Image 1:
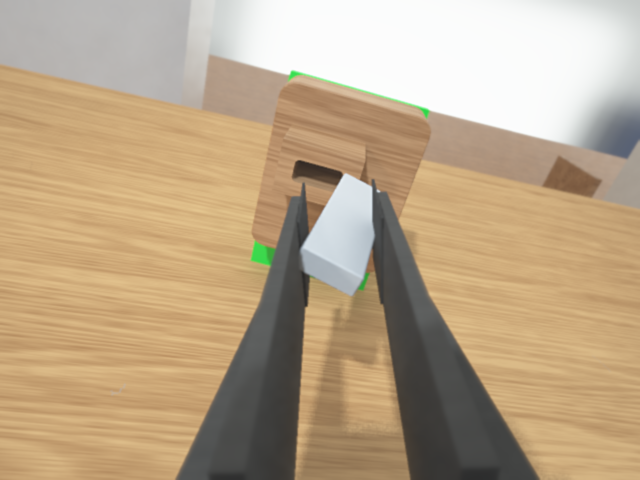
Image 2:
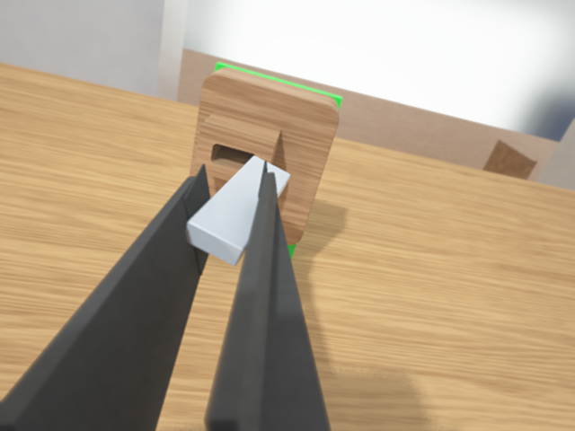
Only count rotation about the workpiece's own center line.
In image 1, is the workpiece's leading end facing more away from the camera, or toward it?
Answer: away
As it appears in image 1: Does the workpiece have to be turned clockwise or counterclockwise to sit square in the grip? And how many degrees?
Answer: counterclockwise, 28°
